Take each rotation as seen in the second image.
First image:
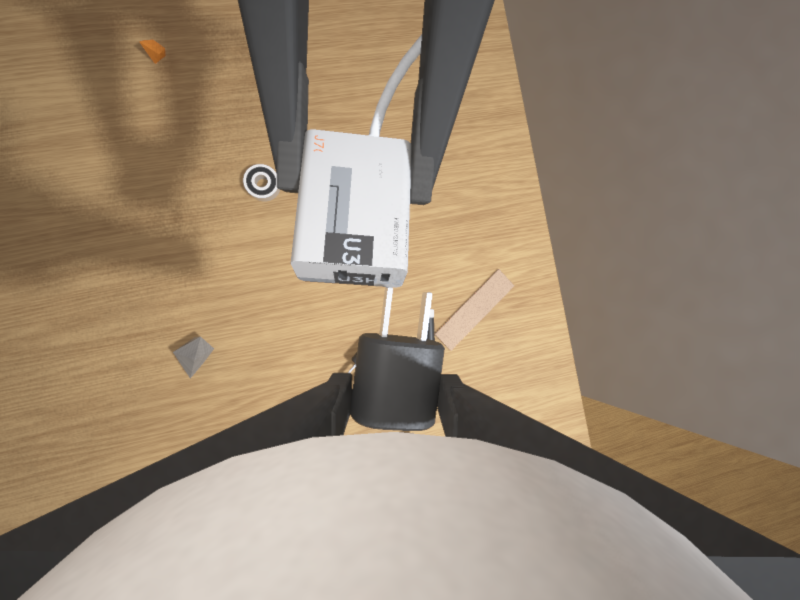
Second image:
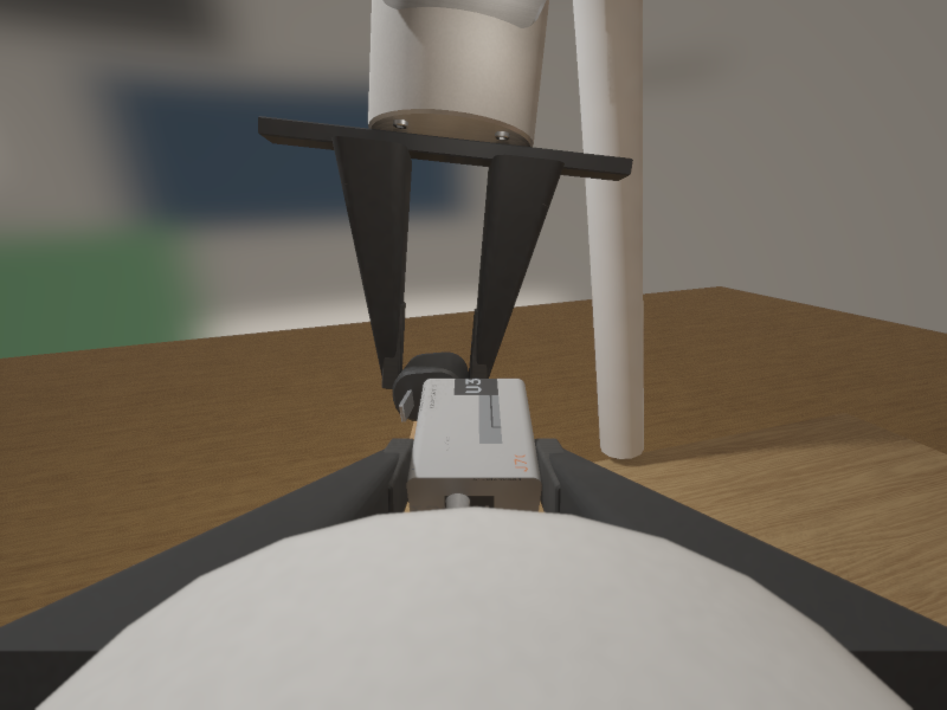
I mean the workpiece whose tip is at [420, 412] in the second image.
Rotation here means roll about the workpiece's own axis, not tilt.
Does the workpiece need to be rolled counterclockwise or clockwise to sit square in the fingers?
Clockwise
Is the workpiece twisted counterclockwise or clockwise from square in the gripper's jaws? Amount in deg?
Counterclockwise, 11°
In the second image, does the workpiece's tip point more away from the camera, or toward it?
Toward
